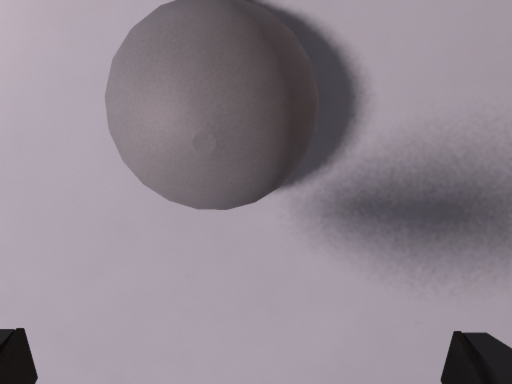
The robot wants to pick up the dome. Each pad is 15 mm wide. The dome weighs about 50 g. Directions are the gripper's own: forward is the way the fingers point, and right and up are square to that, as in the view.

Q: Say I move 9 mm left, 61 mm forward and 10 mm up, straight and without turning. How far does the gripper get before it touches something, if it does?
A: All the way

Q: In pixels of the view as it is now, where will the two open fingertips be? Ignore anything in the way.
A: [80, 187] and [355, 190]

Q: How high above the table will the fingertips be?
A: 14 mm

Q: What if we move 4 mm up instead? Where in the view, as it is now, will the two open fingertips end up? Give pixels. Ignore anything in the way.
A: [28, 339] and [449, 342]
